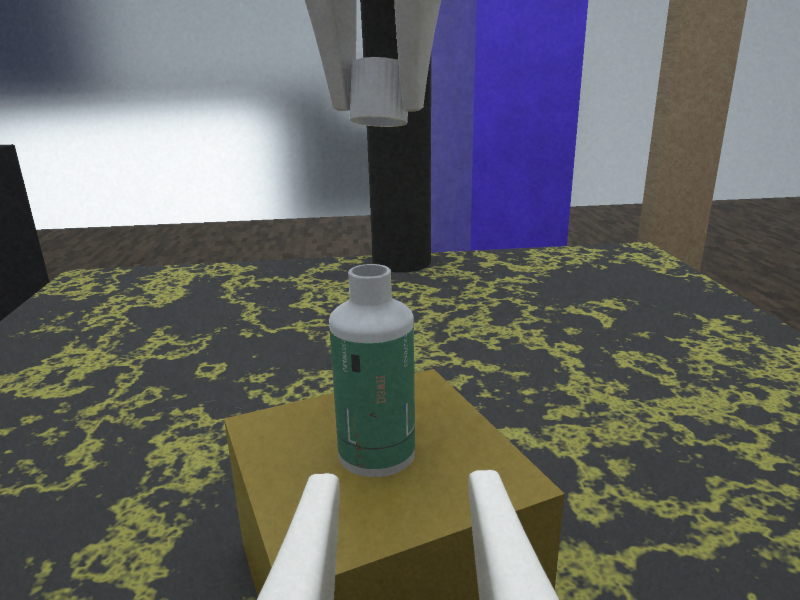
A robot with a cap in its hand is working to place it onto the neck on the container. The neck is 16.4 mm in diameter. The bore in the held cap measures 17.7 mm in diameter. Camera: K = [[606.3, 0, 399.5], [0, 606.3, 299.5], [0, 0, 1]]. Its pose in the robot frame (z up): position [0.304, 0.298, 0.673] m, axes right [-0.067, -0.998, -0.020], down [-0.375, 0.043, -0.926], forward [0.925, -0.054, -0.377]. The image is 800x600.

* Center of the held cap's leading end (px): [378, 121]
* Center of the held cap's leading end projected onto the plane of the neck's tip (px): [382, 256]
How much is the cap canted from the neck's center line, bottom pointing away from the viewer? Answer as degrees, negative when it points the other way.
-15
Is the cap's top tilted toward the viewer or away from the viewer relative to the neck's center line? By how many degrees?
Away, 15 degrees
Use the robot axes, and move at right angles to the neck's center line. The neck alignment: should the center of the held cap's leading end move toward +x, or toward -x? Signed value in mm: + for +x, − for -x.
-16.4
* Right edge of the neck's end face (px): [390, 269]
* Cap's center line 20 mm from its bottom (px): [381, 66]
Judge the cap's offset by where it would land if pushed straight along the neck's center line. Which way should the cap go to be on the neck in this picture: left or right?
left
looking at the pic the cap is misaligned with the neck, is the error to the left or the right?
to the right
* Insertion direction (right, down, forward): [0.02, 0.93, 0.38]
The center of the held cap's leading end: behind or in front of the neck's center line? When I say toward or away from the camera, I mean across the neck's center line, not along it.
Behind
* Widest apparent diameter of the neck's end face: 43 px
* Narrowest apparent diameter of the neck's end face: 14 px
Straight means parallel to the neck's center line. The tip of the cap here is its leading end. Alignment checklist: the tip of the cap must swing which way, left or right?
right
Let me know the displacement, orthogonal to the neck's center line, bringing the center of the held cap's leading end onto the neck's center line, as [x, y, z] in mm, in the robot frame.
[-16.4, 5.8, 0.0]
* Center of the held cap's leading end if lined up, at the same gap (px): [363, 127]
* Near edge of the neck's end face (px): [369, 277]
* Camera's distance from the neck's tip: 23.3 cm
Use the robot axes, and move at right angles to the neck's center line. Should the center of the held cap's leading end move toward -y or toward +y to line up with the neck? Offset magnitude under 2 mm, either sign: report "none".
+y
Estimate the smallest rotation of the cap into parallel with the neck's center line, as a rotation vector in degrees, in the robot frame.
[-5, -15, 0]
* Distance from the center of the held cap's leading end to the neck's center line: 17.4 mm
